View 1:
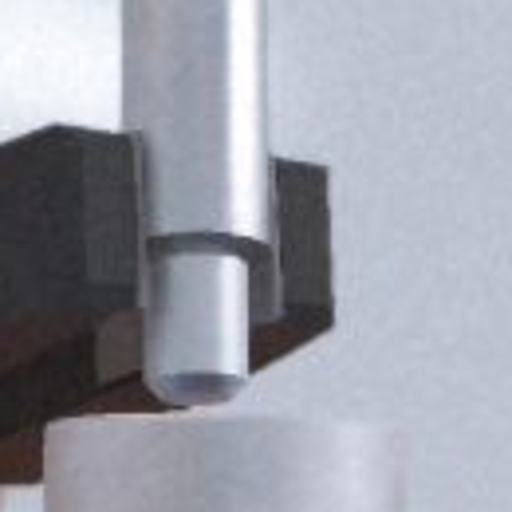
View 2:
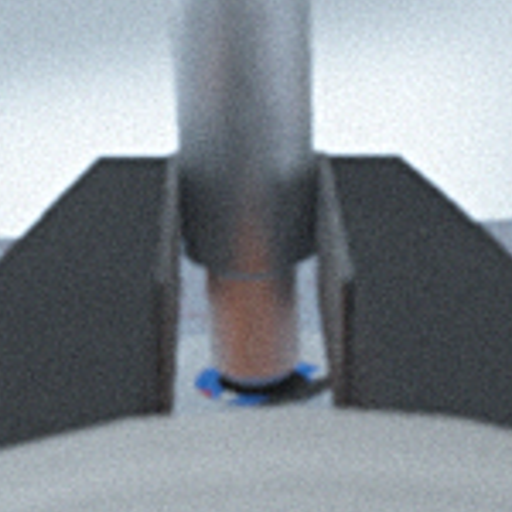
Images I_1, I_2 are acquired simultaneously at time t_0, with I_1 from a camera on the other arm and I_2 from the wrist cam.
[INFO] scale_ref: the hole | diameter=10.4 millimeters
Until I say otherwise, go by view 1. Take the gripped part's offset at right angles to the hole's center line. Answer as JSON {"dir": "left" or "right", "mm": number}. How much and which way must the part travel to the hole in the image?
{"dir": "right", "mm": 2.1}
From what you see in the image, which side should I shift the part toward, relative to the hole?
The right
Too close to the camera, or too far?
Too far.
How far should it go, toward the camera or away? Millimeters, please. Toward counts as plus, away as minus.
+4.6 mm
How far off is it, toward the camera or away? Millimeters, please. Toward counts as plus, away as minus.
-4.6 mm
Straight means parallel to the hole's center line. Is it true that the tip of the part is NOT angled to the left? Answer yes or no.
yes
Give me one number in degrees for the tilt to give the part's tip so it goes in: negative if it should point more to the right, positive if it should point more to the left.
+2°
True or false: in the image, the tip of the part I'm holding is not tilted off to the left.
True
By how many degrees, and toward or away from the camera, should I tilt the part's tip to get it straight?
6 degrees, away from the camera.
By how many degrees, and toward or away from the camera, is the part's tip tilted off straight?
6 degrees, toward the camera.
